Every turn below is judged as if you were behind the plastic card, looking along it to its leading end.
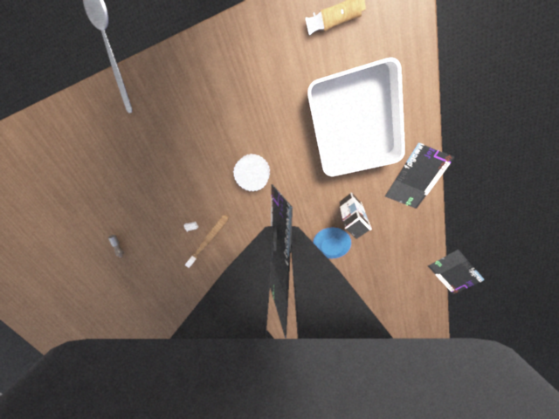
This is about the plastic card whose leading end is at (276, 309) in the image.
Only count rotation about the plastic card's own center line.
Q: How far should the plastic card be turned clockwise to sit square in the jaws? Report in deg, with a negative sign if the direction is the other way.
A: 13

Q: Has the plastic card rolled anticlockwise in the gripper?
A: yes
